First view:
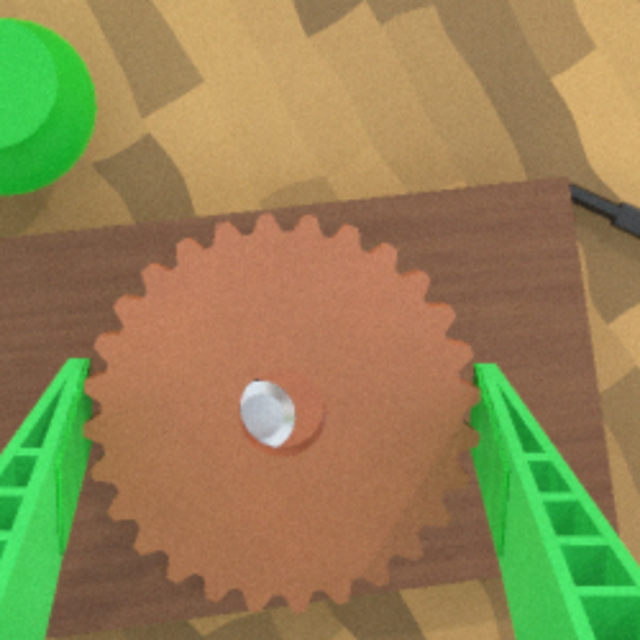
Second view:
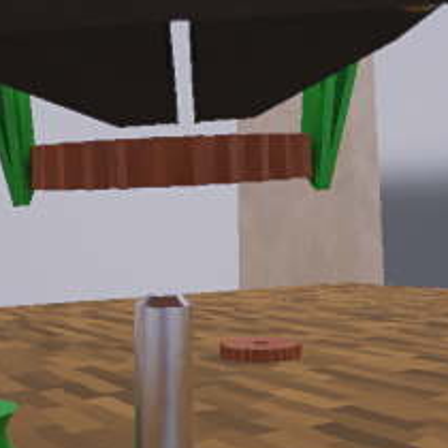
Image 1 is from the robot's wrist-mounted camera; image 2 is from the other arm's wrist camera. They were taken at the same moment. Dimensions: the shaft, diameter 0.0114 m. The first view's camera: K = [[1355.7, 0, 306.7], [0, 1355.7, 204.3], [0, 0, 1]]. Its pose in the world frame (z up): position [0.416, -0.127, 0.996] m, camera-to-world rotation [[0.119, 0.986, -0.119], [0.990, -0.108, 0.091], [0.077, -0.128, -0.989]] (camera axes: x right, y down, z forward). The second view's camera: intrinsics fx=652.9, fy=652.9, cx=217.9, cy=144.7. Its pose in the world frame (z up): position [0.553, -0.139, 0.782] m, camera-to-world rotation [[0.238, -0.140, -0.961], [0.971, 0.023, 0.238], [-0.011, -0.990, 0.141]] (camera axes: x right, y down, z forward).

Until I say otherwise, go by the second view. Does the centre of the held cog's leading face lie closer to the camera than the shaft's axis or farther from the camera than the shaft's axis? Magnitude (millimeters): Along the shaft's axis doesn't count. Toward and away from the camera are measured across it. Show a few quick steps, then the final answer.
Leading end at (173,181), shaft at (164,294)
Gap along the axis ≈ 22.4 mm
Pushed straight on, it lands at (174,293)
Its miss has a component of 0.9 px farther from the camera
Scale that way ≈ 0.42 px/mm
Offset = 0.9 / 0.42 = 2.1 mm
Answer: Farther, 2.1 mm

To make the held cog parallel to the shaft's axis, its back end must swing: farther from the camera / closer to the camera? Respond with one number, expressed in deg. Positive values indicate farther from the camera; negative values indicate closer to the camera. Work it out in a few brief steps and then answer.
If it were straight, the held cog would be seen about 95° from end-on
It's seen about 88° from end-on
Its back end leans 95 - 88 = 7° closer to the camera, so its leading end points farther from the camera
Answer: 7
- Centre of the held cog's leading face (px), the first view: (282,405)
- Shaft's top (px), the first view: (261,416)
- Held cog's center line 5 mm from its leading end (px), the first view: (282,409)
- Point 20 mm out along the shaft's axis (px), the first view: (267,419)
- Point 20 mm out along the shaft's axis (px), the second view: (164,193)
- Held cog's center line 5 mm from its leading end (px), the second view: (172,157)
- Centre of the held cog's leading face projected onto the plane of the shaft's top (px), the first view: (274,402)

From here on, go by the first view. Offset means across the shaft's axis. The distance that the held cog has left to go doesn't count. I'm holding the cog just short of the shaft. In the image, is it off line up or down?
up

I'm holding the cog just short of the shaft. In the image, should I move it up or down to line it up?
down
